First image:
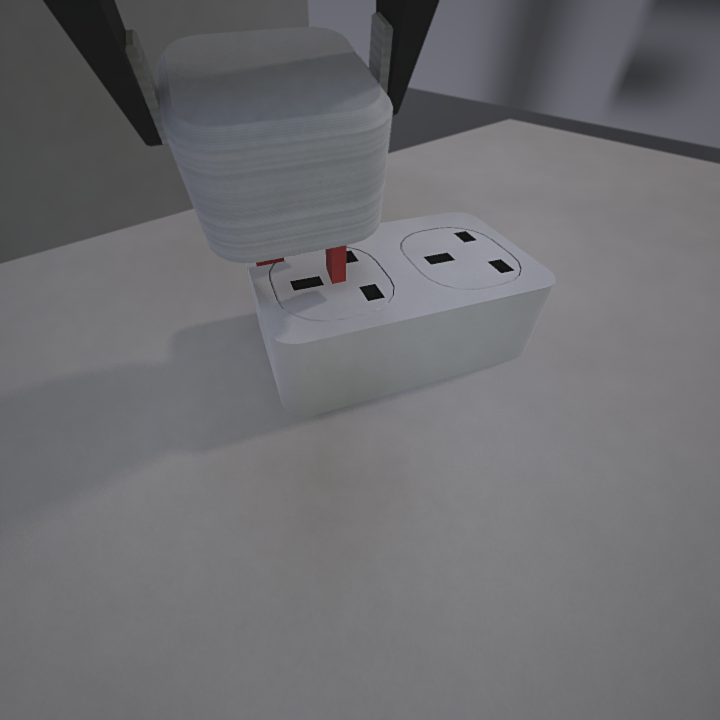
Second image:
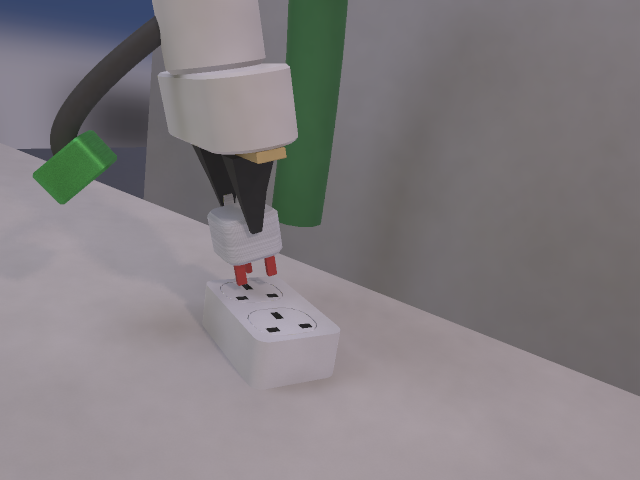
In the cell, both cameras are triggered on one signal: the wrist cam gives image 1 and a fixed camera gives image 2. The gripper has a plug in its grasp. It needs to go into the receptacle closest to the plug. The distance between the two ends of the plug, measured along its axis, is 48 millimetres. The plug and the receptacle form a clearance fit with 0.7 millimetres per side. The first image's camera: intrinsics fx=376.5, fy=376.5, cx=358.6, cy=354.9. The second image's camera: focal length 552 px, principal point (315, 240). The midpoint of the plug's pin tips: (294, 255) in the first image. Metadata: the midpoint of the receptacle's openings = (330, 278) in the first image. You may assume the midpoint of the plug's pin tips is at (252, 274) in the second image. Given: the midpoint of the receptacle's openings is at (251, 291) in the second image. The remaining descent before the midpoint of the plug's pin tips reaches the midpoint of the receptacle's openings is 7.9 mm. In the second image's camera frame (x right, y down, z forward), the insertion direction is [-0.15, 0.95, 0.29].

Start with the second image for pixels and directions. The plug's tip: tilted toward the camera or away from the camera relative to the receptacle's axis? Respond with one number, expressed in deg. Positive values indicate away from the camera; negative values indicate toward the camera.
3
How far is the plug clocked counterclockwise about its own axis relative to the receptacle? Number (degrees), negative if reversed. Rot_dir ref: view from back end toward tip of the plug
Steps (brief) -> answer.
Across its tip, its midline runs from (232, 280) to (270, 269)
Matched to the receptacle, that would run from (233, 281) to (270, 269)
So it's rolled about 2° clockwise
=> -2
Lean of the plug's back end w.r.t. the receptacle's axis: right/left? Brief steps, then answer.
Tip at (252, 274)
30 mm back along its center line: (245, 234)
If it were straight, that would be at (257, 233)
The difference has a component of 11.5 px left
At about 1.49 px/mm, that's 11.5 / 1.49 = 7.7 mm
Its back end leans asin(7.7 / 30) = 15° that way, so its tip points right
=> Left
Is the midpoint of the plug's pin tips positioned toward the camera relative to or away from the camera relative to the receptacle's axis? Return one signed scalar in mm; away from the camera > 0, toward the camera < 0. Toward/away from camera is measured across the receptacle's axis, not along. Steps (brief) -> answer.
The second image: tip at (252, 274), receptacle at (251, 291)
The first image: tip at (294, 255), receptacle at (330, 278)
Let g be the gap along the axis, d the offset away from the second image's camera, and s the offset to the right in the second image
s ≈ -1.1 mm
In the second image it looks 11.2 mm out along the axis: 0.92 g + 0.39 d = 11.2
In the first image it looks -10.2 mm across the axis (right is positive): -0.98 d + 0.19 s = -10.2
Solving: g = 7.9 mm, d = 10.2 mm
=> 10.2
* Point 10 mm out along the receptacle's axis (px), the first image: (329, 249)
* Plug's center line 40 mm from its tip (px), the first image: (275, 111)
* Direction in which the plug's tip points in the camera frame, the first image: [-0.04, 0.51, 0.86]
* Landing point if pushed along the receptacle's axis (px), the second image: (250, 285)
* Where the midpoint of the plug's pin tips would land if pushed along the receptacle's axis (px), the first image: (297, 278)
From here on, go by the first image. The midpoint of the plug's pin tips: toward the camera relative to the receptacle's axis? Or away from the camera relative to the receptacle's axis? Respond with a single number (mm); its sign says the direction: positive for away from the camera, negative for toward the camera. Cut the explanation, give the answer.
1.4
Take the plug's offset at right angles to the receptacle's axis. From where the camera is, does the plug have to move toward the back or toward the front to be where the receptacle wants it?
front
